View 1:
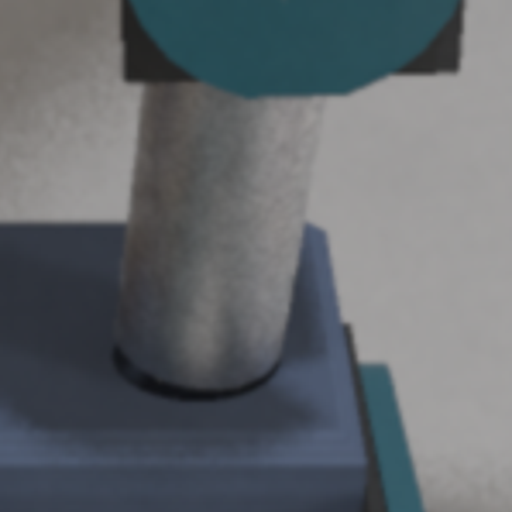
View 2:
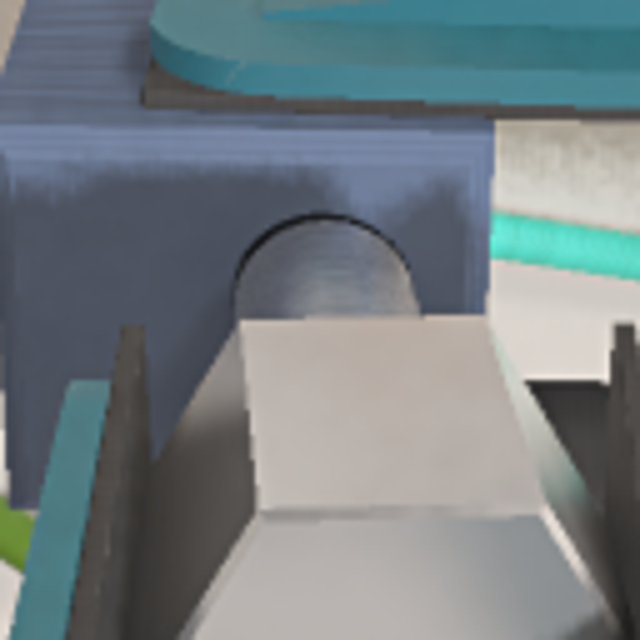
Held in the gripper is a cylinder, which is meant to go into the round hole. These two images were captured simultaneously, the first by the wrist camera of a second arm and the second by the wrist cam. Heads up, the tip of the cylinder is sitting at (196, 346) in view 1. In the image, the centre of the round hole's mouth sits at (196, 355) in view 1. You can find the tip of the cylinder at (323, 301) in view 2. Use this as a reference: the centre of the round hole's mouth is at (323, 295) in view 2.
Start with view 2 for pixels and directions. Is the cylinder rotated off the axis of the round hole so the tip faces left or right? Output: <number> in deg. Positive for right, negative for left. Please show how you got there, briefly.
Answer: Tip at (323, 301)
30 mm back along its center line: (355, 481)
If it were straight, that would be at (312, 526)
The difference has a component of 40.8 px right
At about 16.36 px/mm, that's 40.8 / 16.36 = 2.5 mm
Its back end leans asin(2.5 / 30) = 5° that way, so its tip points left
=> -5
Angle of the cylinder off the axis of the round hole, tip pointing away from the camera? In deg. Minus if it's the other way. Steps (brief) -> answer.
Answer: Tip at (323, 301)
30 mm back along its center line: (355, 481)
If it were straight, that would be at (312, 526)
The difference has a component of 45.1 px towards the camera
At about 13.88 px/mm, that's 45.1 / 13.88 = 3.2 mm
Its back end leans asin(3.2 / 30) = 6° that way, so its tip points away from the camera
=> +6
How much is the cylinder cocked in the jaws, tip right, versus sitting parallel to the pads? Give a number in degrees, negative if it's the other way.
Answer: -5
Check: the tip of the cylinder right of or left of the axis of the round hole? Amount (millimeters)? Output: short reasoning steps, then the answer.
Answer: Tip at (323, 301), round hole at (323, 295)
Gap along the axis ≈ 0.9 mm
Pushed straight in, it lands at (323, 295)
Its miss has a component of 0.4 px right
Scale that way ≈ 13.94 px/mm
Offset = 0.4 / 13.94 = 0.0 mm
=> 0.0 mm
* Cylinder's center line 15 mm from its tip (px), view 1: (221, 180)
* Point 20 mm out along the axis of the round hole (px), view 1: (199, 118)
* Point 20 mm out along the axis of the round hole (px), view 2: (316, 436)
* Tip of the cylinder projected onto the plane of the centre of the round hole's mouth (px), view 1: (196, 355)
